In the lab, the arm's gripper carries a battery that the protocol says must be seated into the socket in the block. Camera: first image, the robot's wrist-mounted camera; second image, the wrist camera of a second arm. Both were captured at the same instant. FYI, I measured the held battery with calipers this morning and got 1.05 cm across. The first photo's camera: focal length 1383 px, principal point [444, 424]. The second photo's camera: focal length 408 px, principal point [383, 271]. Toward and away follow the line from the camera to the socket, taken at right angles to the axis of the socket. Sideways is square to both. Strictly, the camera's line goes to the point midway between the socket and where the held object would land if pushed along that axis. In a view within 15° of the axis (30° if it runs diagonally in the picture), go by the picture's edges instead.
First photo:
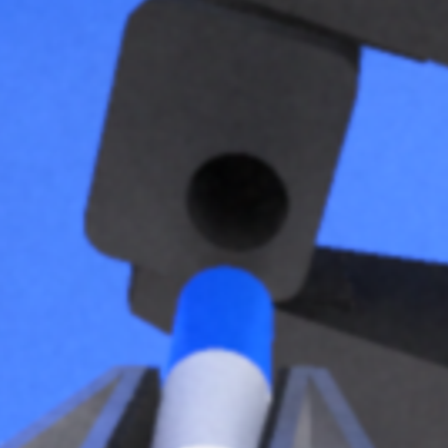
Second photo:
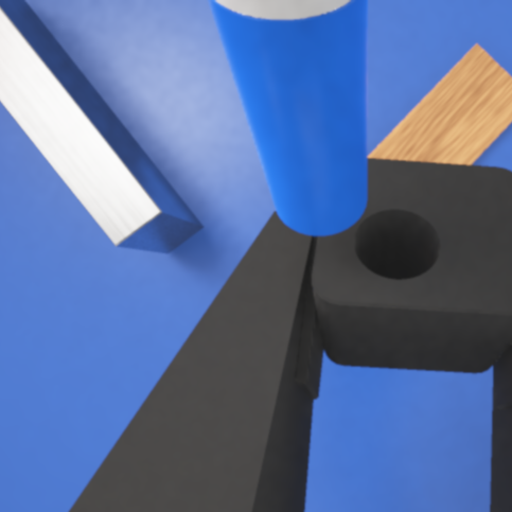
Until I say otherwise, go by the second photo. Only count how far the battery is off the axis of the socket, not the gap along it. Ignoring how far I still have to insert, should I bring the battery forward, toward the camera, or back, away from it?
I should bring it back.
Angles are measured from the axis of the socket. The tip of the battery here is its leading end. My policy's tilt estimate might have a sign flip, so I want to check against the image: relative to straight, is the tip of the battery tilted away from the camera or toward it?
The tip is tilted away from the camera.
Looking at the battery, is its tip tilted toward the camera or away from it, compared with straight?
away
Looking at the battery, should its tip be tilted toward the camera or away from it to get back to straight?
toward
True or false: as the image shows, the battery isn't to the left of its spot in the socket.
False
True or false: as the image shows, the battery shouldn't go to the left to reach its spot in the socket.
True
